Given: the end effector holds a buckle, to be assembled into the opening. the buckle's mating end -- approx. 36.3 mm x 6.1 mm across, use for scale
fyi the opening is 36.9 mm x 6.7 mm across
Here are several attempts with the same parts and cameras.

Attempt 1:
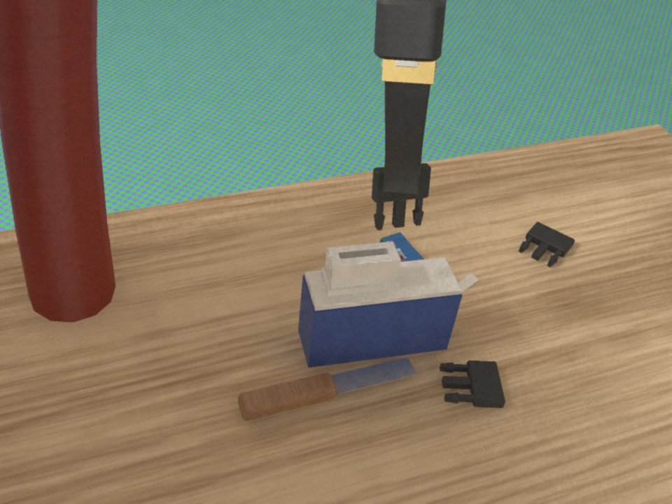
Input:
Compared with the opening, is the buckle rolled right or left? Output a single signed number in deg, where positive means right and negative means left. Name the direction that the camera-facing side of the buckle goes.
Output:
+2

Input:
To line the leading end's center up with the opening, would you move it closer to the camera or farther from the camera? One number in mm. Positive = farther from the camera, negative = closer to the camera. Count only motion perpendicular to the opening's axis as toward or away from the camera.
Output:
-8.6

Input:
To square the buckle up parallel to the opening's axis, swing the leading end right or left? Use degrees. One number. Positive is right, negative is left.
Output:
-5

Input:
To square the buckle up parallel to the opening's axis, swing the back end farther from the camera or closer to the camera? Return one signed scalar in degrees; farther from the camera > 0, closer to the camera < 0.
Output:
-13

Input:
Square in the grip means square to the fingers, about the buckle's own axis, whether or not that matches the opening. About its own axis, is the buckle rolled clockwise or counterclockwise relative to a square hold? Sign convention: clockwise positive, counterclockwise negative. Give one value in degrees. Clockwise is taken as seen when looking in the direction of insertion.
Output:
-25
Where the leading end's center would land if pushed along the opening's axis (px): x=393, y=250
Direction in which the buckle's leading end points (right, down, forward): [-0.02, 0.87, 0.49]

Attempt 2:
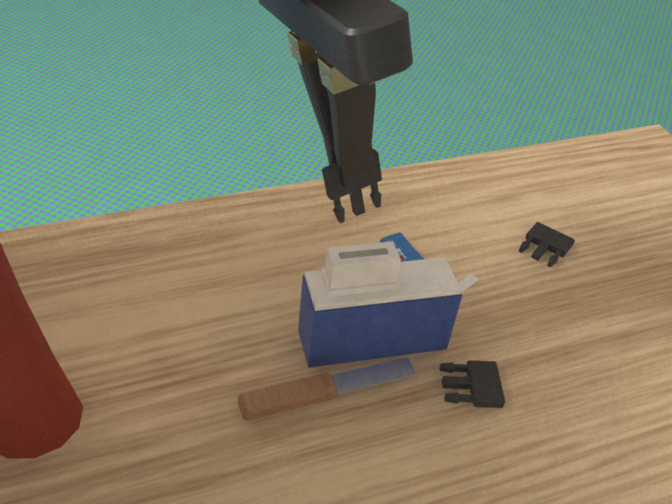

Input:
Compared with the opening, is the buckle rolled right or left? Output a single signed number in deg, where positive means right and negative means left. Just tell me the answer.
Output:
+11

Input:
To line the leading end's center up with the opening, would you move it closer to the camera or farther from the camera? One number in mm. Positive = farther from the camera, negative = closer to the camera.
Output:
-12.2

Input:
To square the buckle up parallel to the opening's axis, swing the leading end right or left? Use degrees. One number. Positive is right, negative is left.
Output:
-14

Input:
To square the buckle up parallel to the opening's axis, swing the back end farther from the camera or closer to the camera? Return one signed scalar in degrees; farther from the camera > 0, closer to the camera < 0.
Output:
-1

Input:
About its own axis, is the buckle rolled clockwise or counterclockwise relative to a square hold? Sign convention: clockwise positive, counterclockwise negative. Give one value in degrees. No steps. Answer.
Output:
0
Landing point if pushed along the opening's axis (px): x=355, y=240
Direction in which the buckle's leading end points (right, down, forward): [0.16, 0.75, 0.64]

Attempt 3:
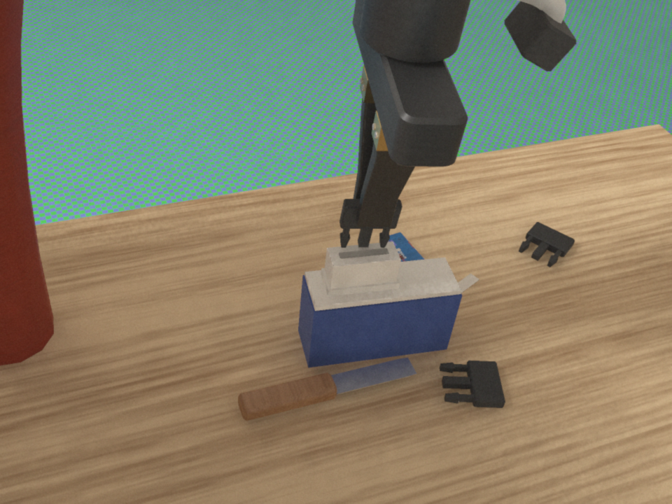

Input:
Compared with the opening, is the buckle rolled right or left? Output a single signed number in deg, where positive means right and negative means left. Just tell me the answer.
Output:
-6

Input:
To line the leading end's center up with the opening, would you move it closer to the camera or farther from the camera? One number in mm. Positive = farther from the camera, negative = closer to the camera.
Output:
-7.0

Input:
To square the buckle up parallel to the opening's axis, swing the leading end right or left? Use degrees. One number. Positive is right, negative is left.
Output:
+4

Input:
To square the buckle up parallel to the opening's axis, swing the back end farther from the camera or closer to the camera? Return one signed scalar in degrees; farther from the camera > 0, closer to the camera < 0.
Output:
+8

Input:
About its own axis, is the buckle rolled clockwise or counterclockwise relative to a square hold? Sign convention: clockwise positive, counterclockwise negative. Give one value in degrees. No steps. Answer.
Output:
0
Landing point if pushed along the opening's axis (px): x=362, y=246
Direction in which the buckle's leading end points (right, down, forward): [-0.13, 0.63, 0.77]

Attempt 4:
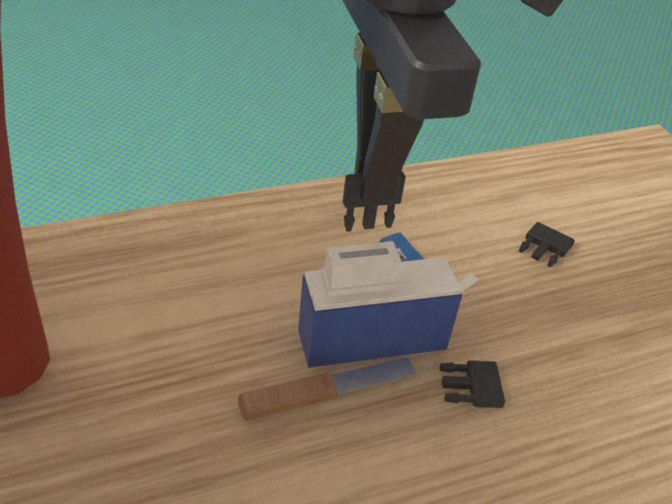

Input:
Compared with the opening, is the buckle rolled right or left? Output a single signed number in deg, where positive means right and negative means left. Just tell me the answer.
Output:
0

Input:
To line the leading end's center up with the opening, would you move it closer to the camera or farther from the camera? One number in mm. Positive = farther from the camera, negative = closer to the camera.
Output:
0.0

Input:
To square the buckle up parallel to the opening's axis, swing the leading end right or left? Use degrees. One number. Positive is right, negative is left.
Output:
0

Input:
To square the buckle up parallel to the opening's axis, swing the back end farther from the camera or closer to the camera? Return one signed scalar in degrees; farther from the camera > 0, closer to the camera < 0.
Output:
0

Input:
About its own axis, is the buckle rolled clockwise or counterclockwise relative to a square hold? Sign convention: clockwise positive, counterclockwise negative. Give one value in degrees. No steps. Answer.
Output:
0
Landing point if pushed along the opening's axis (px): x=363, y=253
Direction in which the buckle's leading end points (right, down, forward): [-0.08, 0.73, 0.67]

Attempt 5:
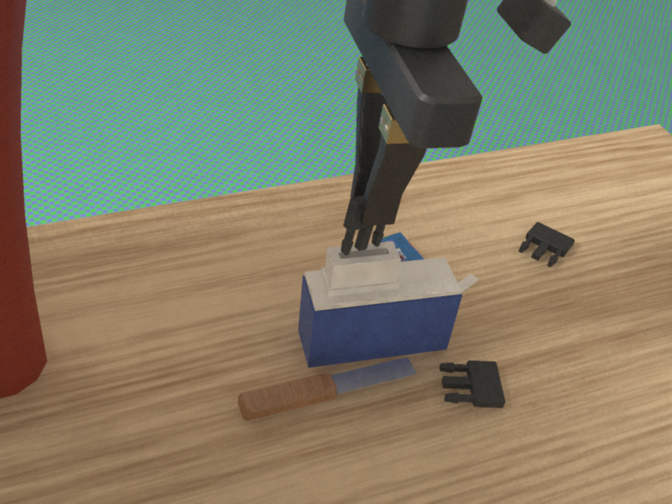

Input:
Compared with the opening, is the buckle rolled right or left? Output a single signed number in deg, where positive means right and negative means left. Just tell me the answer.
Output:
+23

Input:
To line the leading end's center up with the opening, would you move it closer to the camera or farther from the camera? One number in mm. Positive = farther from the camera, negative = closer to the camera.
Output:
-1.2

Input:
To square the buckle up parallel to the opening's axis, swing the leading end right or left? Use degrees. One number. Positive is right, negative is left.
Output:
+6

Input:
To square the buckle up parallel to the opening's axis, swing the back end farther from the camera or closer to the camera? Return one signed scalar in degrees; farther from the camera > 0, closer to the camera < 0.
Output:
-8

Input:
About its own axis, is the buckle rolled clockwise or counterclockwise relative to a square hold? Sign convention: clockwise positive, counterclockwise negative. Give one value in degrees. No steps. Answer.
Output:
-22
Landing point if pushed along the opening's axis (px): x=359, y=251
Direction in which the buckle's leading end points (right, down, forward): [-0.21, 0.80, 0.57]

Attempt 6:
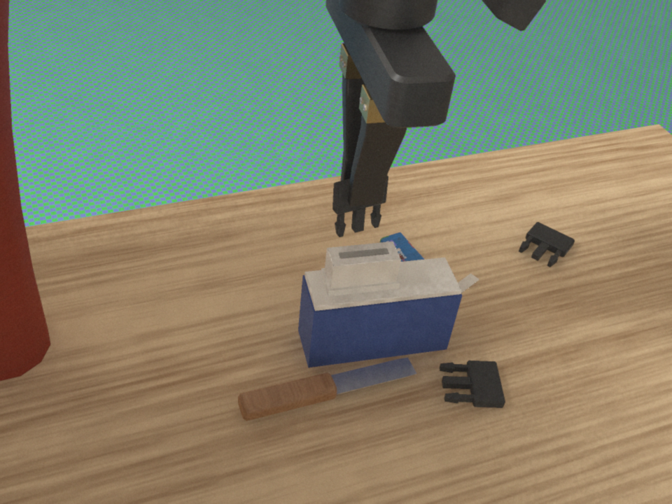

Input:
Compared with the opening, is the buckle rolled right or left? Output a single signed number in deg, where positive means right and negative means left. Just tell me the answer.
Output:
+12

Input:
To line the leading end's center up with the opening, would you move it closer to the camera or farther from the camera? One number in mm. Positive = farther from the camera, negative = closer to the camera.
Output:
-18.0

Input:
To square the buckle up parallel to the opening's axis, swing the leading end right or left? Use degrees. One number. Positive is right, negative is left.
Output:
-3

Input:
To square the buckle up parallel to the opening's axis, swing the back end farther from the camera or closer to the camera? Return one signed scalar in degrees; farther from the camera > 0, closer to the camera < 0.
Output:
-3

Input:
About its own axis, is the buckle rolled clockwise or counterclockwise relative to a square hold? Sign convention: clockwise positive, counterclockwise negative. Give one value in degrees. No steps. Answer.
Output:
-12
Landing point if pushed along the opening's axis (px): x=356, y=235
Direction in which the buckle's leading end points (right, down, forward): [-0.04, 0.77, 0.64]

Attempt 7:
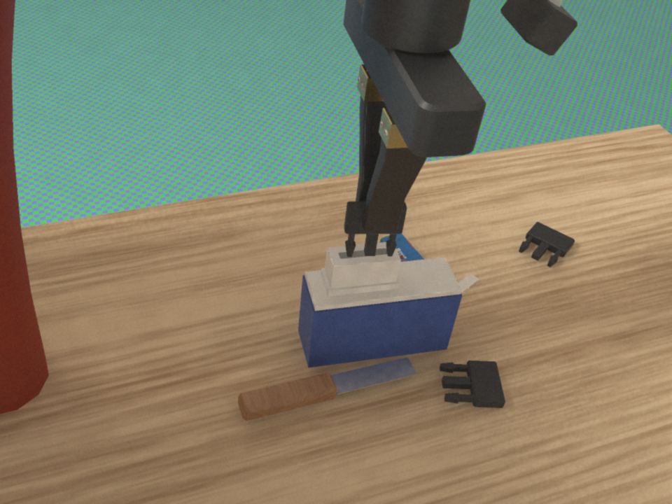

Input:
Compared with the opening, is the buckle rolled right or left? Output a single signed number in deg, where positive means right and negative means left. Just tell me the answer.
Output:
-7

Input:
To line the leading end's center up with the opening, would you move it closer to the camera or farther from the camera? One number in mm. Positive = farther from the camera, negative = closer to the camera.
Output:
+7.3

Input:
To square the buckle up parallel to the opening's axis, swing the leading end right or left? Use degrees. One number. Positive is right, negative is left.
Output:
0

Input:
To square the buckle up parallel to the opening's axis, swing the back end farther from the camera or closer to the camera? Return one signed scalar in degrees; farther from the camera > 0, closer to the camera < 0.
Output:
0

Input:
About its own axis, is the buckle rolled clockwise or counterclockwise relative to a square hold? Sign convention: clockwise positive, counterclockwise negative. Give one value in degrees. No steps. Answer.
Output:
+7
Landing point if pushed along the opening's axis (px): x=368, y=261
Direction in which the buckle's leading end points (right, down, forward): [-0.08, 0.73, 0.67]

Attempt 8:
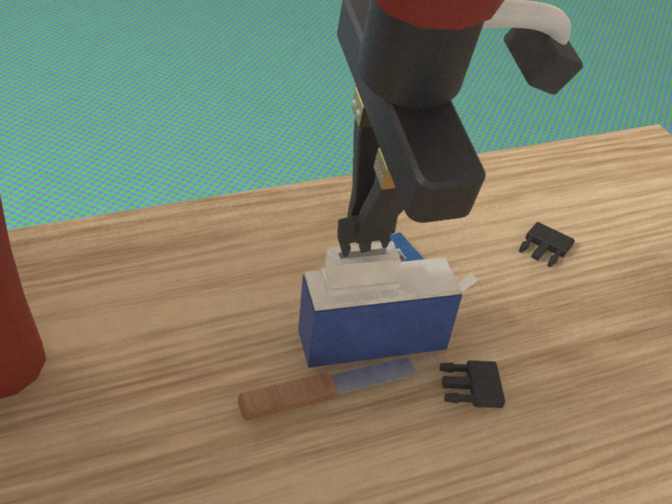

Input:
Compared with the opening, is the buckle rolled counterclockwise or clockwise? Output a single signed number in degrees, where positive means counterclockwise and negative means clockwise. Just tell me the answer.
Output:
+2

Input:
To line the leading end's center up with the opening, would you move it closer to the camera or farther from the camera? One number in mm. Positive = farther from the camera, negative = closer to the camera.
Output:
-0.1

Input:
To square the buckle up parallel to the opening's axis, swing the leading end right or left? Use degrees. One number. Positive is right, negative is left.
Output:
-1

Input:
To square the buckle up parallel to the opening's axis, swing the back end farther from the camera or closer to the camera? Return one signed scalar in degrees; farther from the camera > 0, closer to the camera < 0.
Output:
+21

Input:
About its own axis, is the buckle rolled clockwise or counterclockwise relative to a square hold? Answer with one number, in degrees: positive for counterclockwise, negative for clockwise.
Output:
0
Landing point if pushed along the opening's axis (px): x=363, y=253
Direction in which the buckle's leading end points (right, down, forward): [-0.01, 0.45, 0.89]
